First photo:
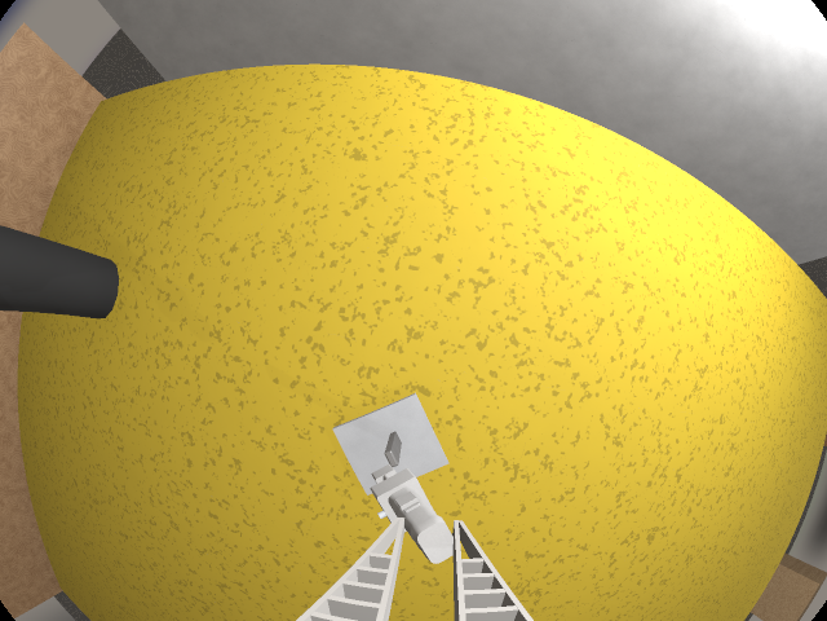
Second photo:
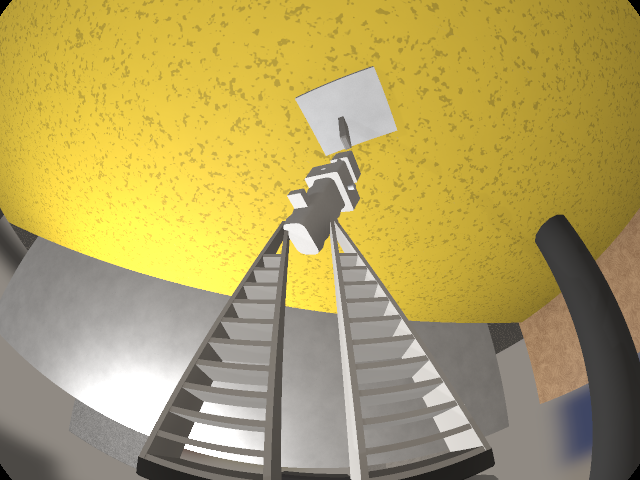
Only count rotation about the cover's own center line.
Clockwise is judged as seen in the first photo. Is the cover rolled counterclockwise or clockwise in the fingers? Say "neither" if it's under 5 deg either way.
counterclockwise
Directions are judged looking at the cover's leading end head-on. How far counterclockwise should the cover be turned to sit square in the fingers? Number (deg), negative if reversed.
28
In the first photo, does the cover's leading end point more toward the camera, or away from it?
away
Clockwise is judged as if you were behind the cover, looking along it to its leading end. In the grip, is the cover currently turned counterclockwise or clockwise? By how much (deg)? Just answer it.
counterclockwise, 28 deg
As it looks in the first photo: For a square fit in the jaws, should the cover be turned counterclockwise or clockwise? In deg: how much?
clockwise, 28 deg
